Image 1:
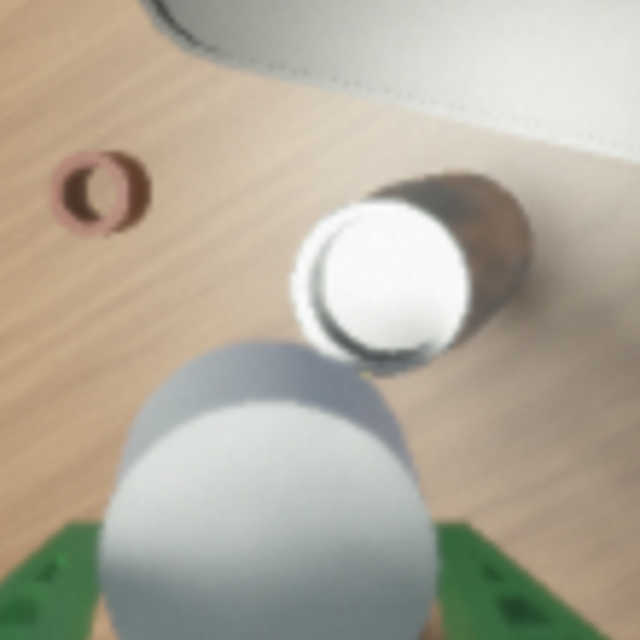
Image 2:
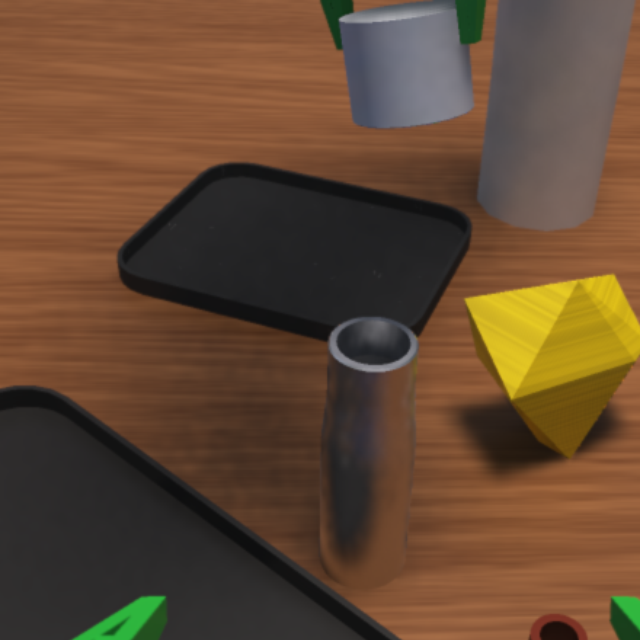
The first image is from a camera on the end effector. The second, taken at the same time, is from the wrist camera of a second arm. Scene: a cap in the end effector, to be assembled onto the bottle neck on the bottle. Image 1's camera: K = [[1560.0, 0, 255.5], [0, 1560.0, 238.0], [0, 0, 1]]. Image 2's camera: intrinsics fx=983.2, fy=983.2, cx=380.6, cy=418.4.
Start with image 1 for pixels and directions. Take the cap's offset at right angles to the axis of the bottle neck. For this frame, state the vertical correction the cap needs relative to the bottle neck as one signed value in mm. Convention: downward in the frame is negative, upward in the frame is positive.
+15.3 mm
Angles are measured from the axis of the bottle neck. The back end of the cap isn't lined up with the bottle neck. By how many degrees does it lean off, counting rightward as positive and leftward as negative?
+14°
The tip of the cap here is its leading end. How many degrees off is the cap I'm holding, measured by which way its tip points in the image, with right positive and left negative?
-14°
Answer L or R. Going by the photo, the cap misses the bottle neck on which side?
L
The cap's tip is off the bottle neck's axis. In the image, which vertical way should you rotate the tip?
Down
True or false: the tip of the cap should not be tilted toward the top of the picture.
True
